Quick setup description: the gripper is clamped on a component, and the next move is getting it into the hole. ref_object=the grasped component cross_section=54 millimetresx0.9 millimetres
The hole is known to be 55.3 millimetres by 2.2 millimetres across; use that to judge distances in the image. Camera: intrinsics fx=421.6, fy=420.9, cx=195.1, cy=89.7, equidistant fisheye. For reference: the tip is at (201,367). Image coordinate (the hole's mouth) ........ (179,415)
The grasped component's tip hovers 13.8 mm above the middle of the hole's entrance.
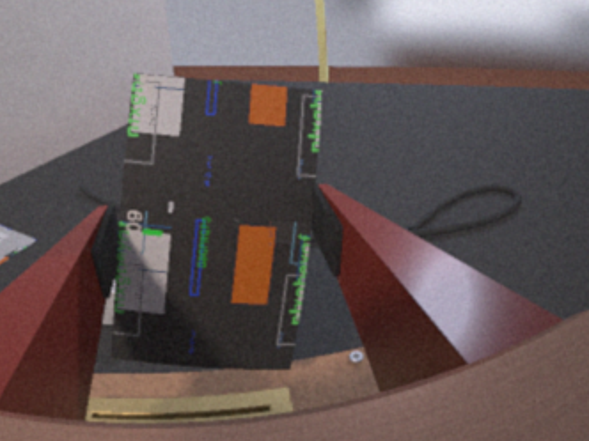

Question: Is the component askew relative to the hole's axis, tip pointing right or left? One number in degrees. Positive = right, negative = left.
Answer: -14

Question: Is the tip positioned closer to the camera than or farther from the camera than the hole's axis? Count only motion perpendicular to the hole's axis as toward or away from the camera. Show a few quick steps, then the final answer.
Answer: Tip at (201,367), hole at (179,415)
Gap along the axis ≈ 13.8 mm
Pushed straight in, it lands at (205,392)
Its miss has a component of 18.3 px farther from the camera
Scale that way ≈ 2.42 px/mm
Offset = 18.3 / 2.42 = 7.6 mm
Answer: farther

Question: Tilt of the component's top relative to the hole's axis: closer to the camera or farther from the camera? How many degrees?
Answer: farther, 19 deg

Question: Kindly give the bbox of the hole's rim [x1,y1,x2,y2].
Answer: [91, 405, 270, 417]

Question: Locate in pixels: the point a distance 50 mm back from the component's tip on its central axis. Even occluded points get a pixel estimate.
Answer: (217,209)

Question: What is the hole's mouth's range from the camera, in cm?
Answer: 14.1 cm

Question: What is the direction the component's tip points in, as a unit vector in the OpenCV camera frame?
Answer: [-0.09, 0.99, -0.14]

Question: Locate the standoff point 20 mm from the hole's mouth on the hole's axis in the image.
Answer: (169,379)
